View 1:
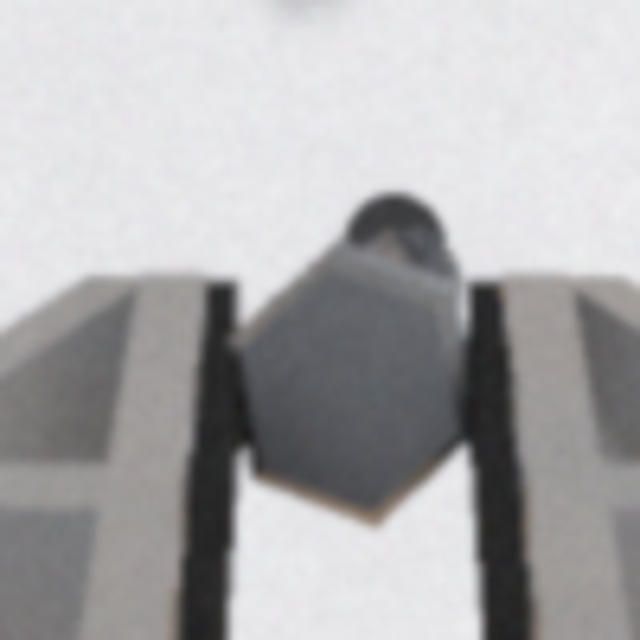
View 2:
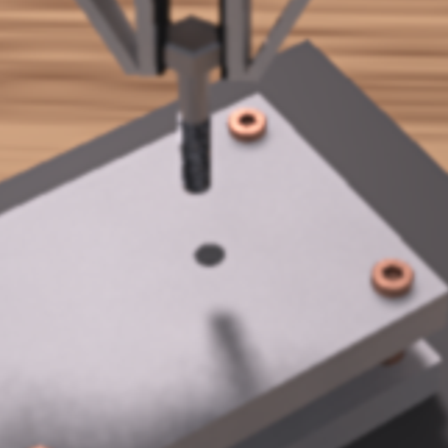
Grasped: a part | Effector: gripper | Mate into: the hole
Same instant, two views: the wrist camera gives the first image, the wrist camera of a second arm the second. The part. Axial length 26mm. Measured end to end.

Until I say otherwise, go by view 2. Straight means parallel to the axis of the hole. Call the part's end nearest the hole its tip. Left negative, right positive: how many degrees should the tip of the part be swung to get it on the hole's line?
3°
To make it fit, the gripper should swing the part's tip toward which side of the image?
Right
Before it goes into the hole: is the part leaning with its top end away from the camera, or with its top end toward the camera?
toward
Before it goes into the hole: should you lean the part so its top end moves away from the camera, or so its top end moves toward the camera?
away
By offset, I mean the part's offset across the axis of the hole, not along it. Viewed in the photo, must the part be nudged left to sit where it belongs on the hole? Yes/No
No
